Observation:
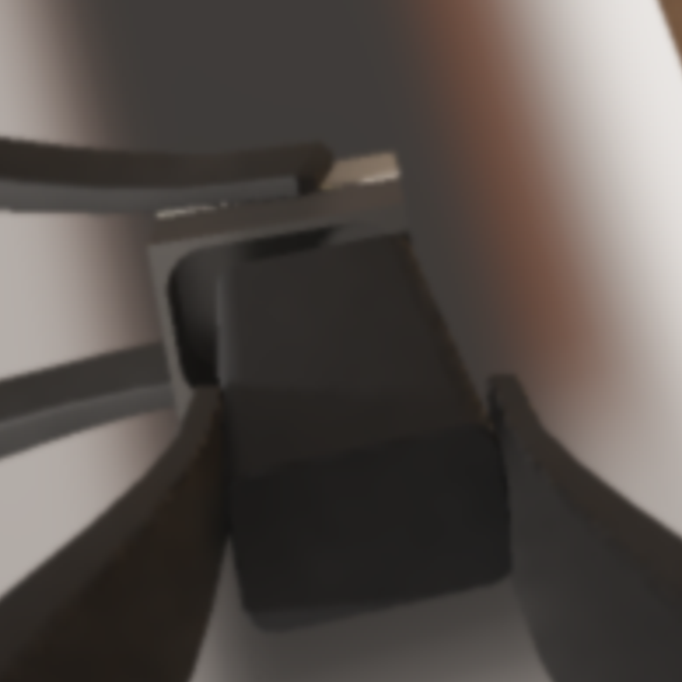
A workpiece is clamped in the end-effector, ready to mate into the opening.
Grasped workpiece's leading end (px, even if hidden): (321, 306)
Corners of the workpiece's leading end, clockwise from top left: (216, 271), (404, 232), (423, 340), (237, 380)
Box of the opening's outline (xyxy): [166, 223, 414, 400]
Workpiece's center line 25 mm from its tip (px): (341, 395)
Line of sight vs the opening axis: 22 degrees
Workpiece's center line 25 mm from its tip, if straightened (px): (323, 398)
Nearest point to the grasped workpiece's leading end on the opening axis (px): (290, 321)
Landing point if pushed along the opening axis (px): (320, 297)
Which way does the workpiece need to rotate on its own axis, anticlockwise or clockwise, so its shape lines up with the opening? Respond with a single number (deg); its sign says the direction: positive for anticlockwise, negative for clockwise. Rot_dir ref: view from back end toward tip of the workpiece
-1
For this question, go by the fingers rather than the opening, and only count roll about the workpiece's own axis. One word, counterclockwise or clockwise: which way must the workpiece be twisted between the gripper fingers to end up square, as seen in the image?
clockwise
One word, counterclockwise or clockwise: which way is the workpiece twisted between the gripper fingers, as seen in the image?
counterclockwise
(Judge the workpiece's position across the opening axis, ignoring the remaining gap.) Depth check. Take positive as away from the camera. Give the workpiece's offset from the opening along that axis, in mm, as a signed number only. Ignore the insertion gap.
-1.9
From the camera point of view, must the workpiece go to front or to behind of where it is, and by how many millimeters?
To behind, 1.9 mm
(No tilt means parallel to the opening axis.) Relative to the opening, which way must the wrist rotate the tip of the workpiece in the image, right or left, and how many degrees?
Right, 4 degrees
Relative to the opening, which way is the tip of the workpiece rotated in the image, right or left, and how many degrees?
Left, 4 degrees
